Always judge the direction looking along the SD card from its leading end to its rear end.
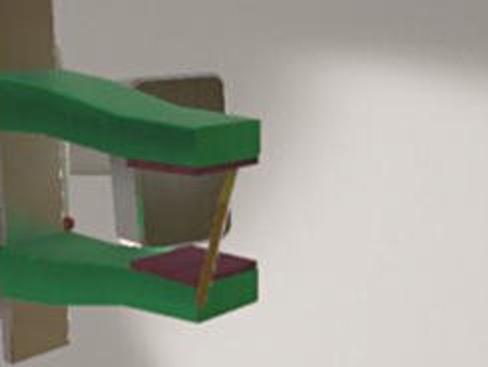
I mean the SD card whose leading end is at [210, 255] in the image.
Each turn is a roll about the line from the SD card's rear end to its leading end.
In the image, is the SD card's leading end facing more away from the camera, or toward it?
Toward

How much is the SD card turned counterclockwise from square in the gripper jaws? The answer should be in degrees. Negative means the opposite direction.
-13

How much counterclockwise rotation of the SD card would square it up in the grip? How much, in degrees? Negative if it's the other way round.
13
